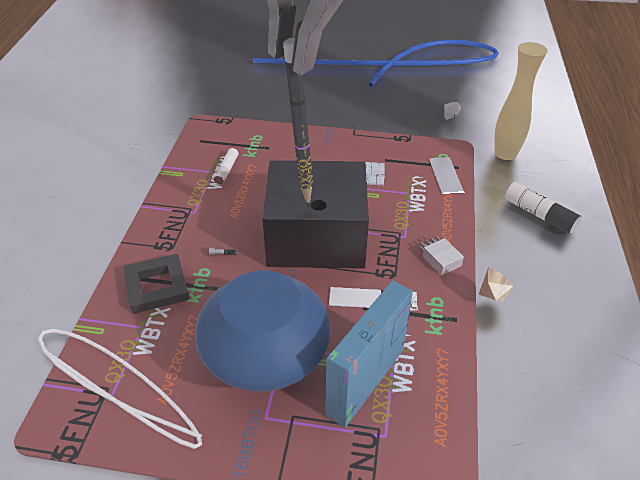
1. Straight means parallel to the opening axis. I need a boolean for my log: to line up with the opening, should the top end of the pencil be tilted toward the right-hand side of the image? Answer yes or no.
yes
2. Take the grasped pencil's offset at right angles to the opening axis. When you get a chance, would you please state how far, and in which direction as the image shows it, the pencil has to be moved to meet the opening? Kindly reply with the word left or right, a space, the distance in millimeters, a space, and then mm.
right 7.8 mm
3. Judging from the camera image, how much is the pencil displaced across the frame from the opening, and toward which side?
7.8 mm toward the left
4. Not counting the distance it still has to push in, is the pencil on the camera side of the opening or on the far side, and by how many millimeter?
On the camera side, 4.0 mm.
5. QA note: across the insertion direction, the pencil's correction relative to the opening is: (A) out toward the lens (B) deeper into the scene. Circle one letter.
B
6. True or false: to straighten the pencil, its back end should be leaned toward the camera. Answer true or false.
true
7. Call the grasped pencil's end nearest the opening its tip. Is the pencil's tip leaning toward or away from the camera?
It's leaning toward the camera.
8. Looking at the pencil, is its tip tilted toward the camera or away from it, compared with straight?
toward
